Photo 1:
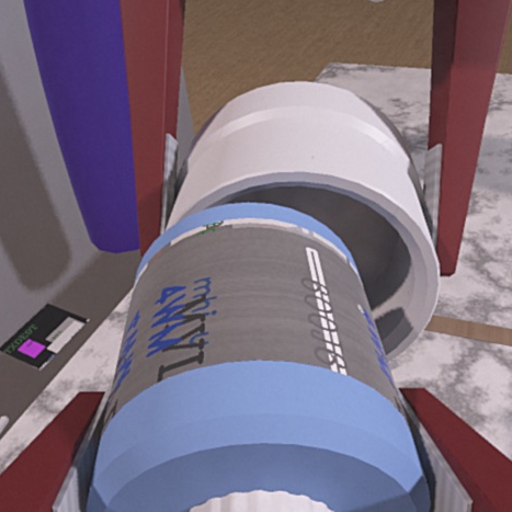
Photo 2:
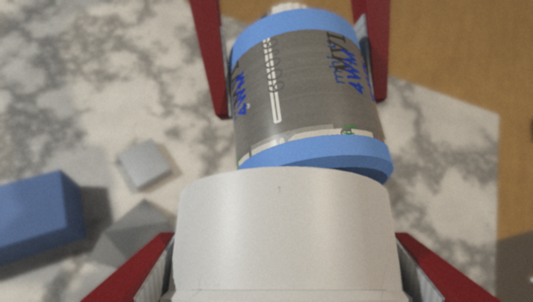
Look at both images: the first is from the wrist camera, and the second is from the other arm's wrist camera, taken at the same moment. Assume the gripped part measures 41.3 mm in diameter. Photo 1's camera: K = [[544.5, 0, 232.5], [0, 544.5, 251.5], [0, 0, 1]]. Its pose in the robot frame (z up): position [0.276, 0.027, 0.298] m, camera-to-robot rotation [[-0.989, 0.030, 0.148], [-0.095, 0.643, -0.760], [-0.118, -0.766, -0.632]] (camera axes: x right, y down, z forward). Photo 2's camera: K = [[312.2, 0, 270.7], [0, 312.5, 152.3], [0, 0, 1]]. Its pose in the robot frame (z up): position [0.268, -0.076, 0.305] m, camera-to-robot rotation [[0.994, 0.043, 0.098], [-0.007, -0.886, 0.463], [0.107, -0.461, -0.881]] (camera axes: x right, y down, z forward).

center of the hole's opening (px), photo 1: (293, 295)
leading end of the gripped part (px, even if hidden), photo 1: (246, 292)
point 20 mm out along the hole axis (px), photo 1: (291, 375)
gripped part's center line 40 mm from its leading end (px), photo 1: (256, 492)
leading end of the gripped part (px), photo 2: (315, 192)
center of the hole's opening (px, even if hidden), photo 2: (283, 202)
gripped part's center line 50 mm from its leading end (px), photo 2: (290, 45)
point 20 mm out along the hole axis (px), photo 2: (281, 136)
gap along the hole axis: 2.3 mm
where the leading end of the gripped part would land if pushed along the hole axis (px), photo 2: (316, 200)
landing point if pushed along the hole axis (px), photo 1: (247, 285)

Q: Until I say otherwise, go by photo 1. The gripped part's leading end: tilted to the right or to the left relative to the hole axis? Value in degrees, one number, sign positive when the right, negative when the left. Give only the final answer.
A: -7

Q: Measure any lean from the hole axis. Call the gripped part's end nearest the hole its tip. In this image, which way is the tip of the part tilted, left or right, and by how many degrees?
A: Left, 7 degrees

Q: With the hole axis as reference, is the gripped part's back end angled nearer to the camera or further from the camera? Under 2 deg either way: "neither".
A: neither

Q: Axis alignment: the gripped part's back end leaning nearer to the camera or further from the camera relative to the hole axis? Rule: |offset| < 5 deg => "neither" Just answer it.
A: neither

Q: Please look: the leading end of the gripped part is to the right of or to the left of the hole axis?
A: left

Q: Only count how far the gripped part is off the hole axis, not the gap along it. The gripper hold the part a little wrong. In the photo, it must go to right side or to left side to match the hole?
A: Right side

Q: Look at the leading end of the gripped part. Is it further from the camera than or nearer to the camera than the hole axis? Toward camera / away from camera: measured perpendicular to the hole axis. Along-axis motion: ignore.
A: nearer

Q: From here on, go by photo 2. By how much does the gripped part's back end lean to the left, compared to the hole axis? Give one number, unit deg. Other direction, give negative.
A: 6

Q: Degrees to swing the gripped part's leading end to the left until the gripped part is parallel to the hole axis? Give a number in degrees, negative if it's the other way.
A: 6
